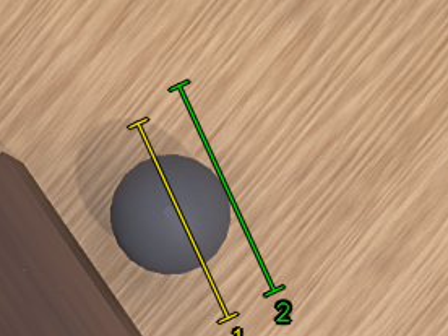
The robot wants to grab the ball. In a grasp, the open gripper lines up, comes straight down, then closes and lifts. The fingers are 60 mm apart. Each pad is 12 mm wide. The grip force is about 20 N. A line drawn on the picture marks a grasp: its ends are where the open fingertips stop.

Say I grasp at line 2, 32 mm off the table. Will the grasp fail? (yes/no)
yes
